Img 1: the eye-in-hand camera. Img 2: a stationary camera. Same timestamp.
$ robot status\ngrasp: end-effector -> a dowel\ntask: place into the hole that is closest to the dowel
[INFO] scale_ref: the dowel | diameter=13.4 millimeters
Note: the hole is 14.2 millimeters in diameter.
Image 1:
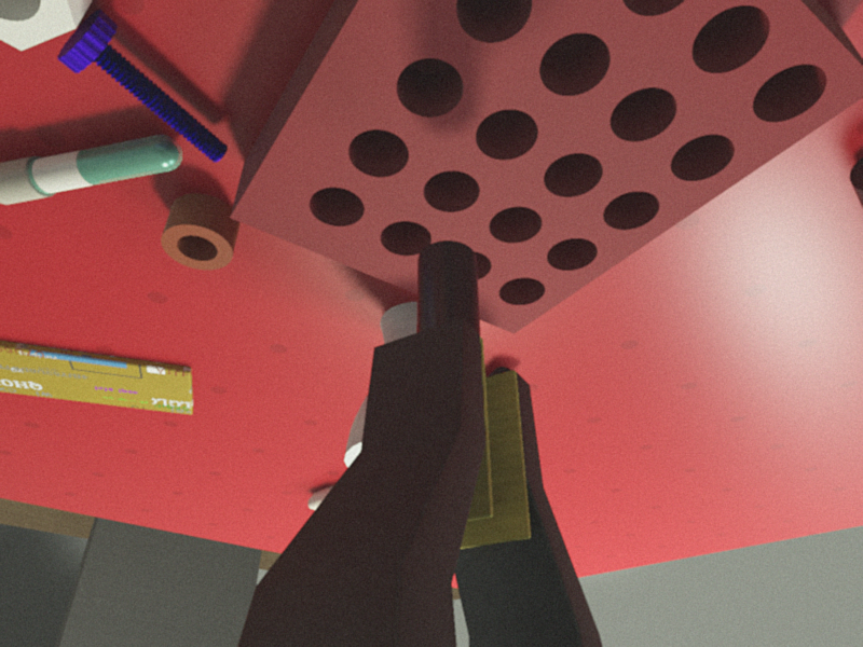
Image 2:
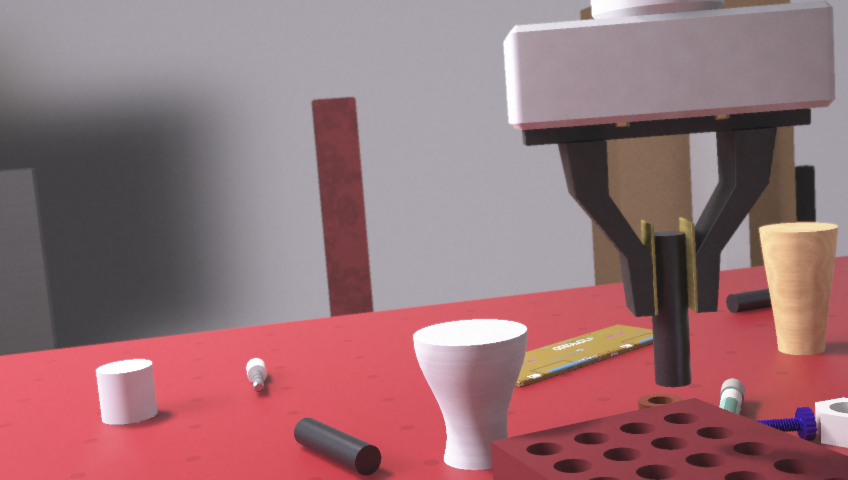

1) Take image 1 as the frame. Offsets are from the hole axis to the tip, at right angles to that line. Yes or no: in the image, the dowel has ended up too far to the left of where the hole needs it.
Yes
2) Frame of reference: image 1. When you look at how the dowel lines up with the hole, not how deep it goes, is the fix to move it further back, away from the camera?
Yes
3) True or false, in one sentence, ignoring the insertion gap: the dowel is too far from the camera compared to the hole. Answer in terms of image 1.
False, it is not too far from the camera.
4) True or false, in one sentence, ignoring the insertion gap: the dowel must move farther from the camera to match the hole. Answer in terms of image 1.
True, it must move farther from the camera.
